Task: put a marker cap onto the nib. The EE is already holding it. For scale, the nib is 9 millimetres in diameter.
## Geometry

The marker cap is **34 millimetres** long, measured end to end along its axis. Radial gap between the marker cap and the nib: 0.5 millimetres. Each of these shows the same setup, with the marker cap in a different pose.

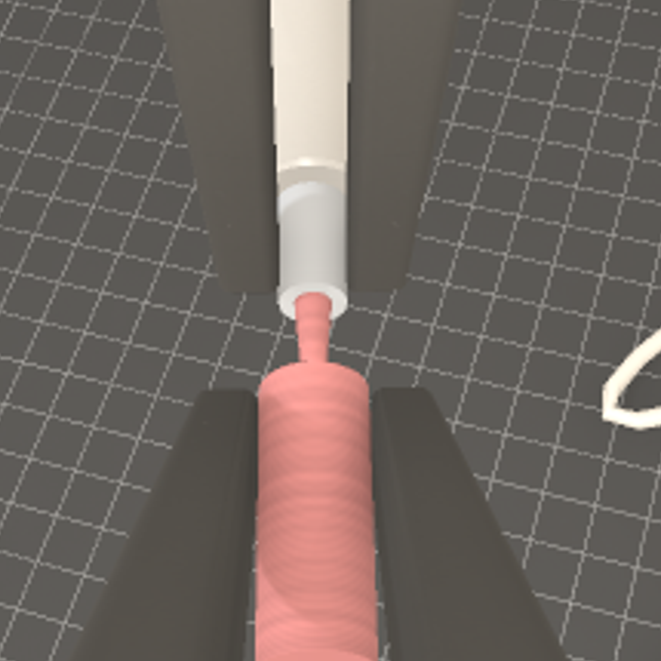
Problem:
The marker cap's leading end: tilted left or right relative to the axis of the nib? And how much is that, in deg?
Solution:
0 degrees

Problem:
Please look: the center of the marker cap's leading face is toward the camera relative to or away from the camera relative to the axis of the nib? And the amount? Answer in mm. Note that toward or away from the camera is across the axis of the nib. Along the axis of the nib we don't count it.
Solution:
0.0 mm

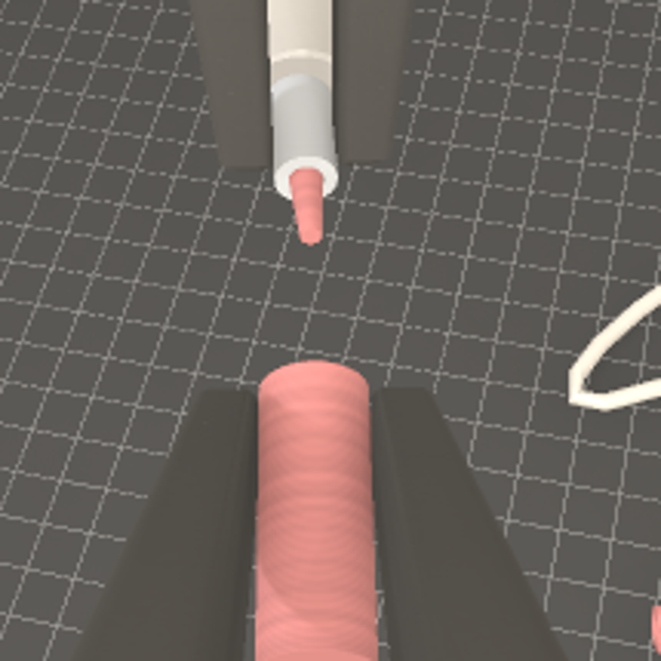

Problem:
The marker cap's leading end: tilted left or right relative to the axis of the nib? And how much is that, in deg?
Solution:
Right, 3 degrees

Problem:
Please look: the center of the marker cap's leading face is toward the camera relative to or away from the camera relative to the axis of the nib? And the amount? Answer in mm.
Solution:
Toward, 0.8 mm

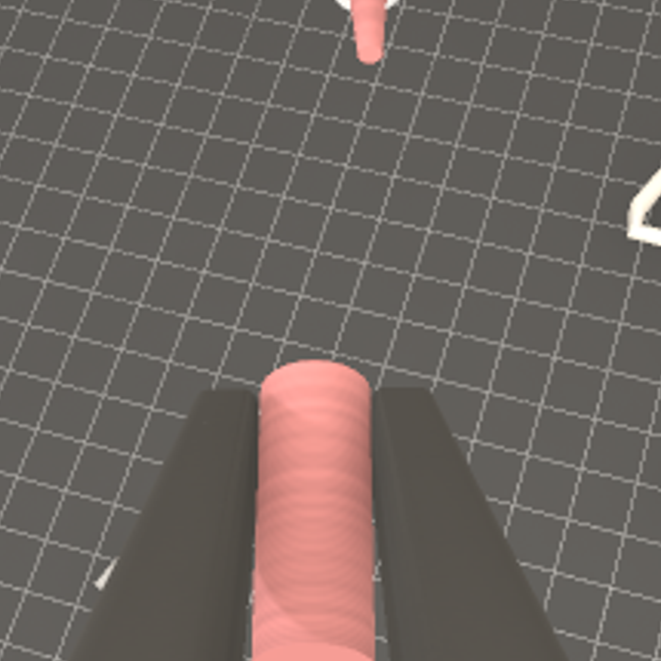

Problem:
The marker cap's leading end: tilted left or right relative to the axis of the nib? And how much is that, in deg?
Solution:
Right, 1 degree

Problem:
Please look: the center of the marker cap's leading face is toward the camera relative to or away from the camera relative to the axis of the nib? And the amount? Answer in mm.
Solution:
Away, 20.7 mm
